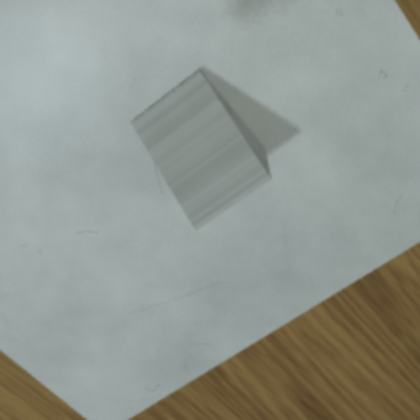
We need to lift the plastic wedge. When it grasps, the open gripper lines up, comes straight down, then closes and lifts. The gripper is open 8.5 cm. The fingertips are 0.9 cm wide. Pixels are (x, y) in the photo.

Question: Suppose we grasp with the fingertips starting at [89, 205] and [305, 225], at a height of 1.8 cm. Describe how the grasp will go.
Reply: A finger catches its edge, and pushes it aside.
